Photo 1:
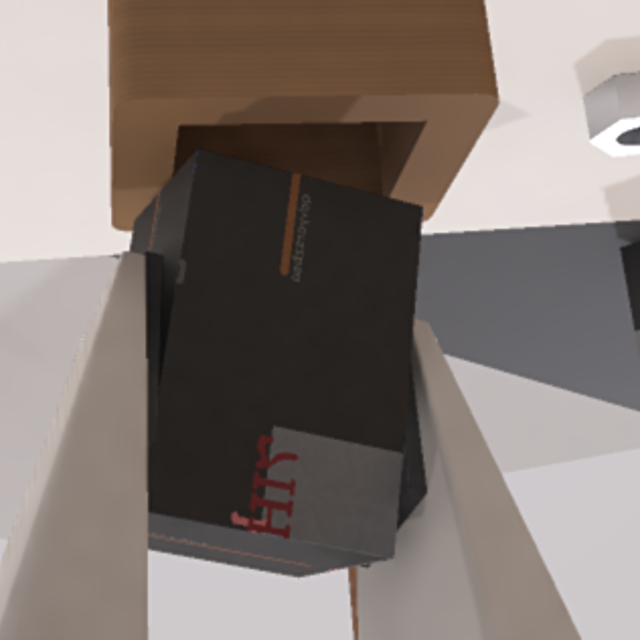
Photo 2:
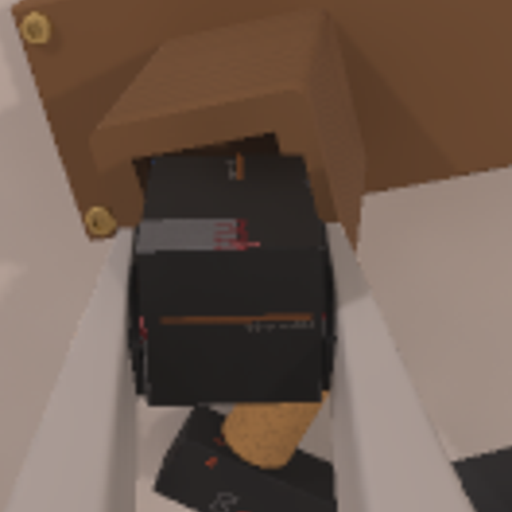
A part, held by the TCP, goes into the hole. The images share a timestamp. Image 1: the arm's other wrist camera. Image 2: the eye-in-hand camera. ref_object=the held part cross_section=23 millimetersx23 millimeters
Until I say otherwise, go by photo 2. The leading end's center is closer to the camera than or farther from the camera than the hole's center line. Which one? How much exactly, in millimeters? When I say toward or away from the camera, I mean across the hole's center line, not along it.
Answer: closer, 1.2 mm

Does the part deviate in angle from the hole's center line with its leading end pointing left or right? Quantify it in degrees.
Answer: left, 9°

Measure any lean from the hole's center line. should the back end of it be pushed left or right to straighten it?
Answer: left

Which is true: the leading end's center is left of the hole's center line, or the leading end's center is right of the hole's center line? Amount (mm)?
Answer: right, 1.7 mm

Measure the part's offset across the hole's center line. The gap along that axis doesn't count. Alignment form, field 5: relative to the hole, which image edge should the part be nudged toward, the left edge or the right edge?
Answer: Left edge

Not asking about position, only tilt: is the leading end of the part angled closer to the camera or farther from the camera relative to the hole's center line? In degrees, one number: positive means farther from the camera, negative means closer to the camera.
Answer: 7

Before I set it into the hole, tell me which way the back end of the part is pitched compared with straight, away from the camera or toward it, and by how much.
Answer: Toward the camera by 7°

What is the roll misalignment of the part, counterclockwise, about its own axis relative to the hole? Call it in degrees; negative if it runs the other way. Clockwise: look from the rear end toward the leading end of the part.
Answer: -14

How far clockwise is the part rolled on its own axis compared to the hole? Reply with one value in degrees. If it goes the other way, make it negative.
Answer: 14
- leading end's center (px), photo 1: (272, 212)
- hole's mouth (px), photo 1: (289, 169)
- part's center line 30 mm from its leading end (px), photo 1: (231, 517)
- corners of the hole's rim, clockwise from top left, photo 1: (178, 125), (427, 120), (384, 207), (167, 212)
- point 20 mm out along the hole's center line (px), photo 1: (304, 362)
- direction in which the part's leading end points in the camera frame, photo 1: [0.13, -0.89, 0.44]
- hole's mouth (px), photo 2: (222, 213)
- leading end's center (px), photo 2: (229, 224)
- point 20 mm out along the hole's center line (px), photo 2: (197, 276)
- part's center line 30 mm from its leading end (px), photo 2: (231, 320)
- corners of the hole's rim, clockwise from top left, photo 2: (131, 159), (275, 131), (311, 266), (173, 287)
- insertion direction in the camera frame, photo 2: [0.17, -0.31, 0.93]
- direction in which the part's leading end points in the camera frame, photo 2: [-0.01, -0.26, 0.96]
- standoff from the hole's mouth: 4.6 mm
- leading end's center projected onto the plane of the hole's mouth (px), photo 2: (234, 211)
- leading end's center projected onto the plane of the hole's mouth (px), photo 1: (269, 170)

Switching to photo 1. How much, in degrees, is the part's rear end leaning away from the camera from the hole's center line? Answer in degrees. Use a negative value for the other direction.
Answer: -1
